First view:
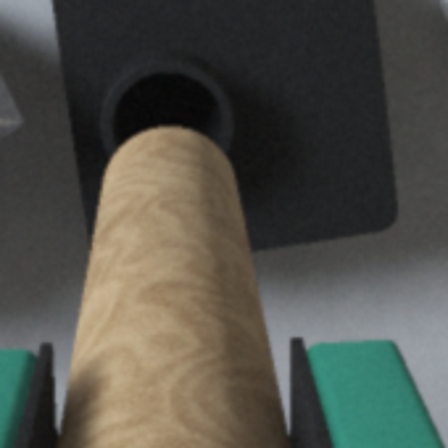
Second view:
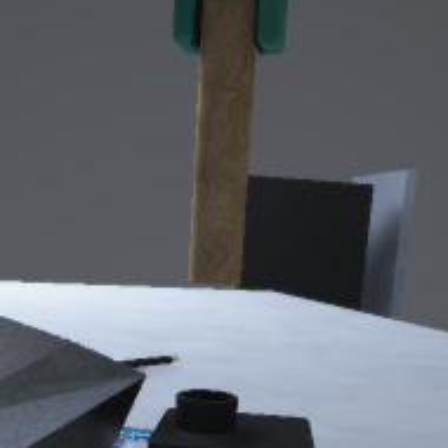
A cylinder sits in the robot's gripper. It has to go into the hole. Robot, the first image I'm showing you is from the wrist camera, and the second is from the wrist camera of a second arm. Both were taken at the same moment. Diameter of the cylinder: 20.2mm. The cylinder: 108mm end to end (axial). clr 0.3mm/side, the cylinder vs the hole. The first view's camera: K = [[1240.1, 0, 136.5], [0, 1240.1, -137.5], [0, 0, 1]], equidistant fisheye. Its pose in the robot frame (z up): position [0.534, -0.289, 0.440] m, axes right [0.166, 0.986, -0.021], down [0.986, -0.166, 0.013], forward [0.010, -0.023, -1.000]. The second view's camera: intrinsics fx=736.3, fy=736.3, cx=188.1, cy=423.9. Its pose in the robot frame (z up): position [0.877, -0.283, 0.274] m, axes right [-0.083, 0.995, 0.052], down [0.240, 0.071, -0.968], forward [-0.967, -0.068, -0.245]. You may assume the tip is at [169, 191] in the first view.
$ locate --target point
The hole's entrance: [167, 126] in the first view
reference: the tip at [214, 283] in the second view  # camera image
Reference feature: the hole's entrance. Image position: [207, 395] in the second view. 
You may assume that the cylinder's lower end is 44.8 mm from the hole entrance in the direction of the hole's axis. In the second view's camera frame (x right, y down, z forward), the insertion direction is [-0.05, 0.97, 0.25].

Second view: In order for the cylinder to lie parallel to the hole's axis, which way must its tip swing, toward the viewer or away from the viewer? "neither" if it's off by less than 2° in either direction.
neither
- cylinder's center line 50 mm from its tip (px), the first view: [171, 311]
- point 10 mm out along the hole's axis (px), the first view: [167, 138]
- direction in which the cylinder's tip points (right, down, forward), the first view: [0.02, -0.01, 1.00]
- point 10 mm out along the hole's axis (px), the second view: [208, 371]
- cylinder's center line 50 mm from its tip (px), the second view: [222, 147]
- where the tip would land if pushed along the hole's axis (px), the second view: [207, 395]
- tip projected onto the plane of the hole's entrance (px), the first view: [168, 126]
